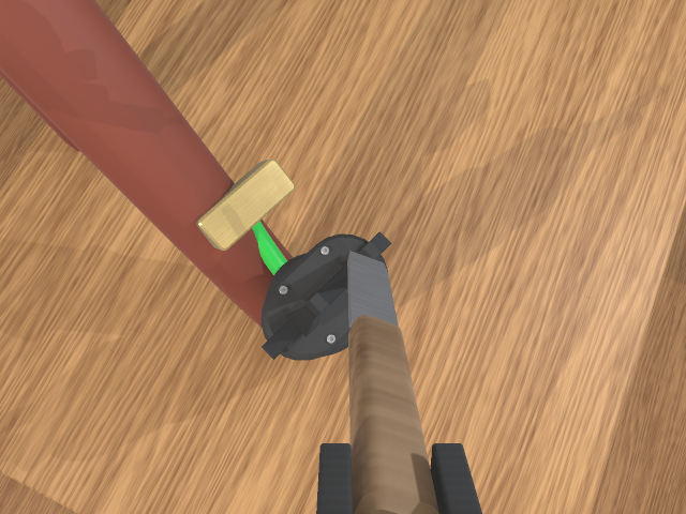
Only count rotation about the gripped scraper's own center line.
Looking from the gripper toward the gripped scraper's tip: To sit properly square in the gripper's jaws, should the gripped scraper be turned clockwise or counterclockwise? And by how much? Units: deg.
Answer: Counterclockwise, 21°
